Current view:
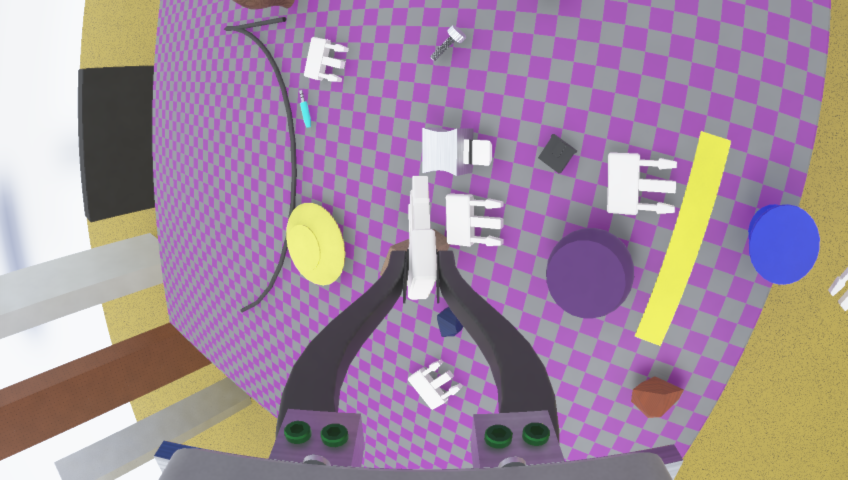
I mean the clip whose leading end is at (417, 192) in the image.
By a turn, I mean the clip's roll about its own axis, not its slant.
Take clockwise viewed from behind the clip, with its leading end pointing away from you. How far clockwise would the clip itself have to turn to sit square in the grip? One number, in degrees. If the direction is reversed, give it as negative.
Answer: -6
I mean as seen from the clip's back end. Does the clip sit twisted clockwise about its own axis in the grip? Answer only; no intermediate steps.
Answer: Yes
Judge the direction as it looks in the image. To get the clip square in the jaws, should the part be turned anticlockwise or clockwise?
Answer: Anticlockwise
